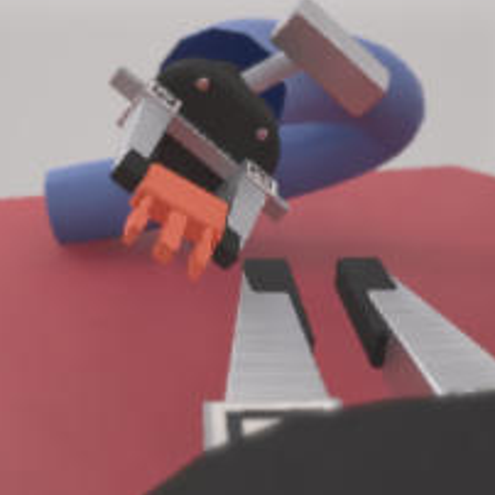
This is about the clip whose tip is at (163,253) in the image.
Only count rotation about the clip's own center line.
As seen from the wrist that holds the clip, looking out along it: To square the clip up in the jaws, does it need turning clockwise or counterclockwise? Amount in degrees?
10 degrees counterclockwise
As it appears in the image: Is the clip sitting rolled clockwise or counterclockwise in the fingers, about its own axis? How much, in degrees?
10 degrees counterclockwise
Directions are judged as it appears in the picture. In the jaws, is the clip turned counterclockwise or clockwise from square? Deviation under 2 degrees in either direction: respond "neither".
counterclockwise
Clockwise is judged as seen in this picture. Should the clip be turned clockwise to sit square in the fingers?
yes
